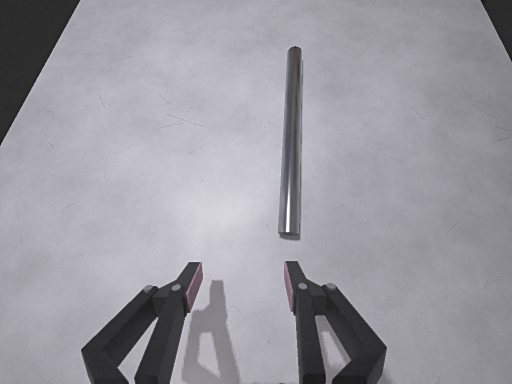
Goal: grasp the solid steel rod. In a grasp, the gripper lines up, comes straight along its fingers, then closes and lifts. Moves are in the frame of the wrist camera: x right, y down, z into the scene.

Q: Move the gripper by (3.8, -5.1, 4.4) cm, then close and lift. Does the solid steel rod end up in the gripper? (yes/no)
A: no
